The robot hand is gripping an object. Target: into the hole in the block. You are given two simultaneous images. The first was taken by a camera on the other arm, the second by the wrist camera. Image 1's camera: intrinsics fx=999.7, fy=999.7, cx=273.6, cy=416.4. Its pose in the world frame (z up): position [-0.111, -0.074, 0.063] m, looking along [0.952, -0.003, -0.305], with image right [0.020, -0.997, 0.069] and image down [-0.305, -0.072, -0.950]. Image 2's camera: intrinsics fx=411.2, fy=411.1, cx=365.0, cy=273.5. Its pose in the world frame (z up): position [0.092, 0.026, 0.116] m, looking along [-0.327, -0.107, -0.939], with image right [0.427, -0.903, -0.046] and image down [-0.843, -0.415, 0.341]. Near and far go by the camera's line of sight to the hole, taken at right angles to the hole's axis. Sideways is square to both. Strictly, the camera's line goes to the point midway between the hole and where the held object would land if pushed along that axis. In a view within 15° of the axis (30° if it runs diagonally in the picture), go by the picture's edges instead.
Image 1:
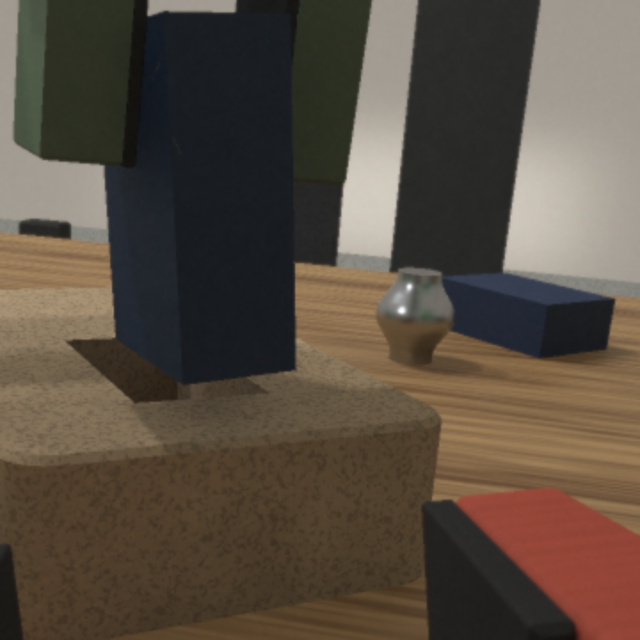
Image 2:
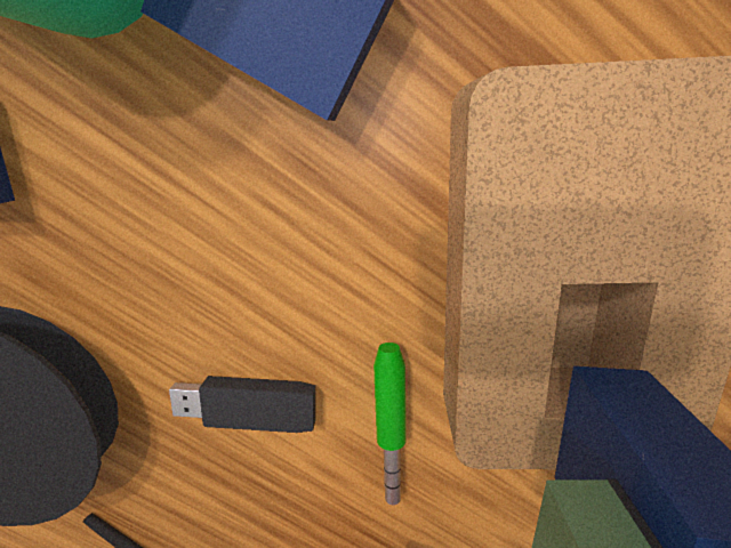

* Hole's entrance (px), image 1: [160, 364]
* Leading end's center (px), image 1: [199, 353]
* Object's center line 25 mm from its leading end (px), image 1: [192, 198]
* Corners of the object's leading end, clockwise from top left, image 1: [115, 339], [212, 328], [296, 370], [182, 385]
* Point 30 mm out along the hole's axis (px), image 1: [166, 196]
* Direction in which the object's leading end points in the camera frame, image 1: [0.02, 0.96, 0.29]
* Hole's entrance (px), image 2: [597, 354]
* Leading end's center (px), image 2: [598, 426]
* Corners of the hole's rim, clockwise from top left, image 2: [561, 284], [658, 282], [629, 417], [544, 417]
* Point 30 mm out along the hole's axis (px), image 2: [668, 431]
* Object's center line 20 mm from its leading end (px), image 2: [635, 483]
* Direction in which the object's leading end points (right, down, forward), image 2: [0.12, -0.29, 0.95]
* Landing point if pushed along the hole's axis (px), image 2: [586, 410]
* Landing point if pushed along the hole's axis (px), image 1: [197, 393]
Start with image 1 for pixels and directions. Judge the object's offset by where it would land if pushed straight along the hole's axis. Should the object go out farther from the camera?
Yes
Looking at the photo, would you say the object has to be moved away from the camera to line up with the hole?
Yes
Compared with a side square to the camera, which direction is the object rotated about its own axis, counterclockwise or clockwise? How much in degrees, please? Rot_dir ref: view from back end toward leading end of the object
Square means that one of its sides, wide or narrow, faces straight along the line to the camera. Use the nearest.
19 degrees counterclockwise
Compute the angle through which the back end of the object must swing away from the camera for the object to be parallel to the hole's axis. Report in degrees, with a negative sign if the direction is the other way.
-2
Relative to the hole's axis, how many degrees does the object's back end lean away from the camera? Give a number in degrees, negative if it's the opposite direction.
2
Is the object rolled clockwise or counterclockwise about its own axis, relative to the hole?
Clockwise
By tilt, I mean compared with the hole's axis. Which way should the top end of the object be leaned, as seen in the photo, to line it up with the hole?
Right
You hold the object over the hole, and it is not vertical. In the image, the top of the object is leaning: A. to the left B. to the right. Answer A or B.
A
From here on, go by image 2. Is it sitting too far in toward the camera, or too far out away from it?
Too far out away from it
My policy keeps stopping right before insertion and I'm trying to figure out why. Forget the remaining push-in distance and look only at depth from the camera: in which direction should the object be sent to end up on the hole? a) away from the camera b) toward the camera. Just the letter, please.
b
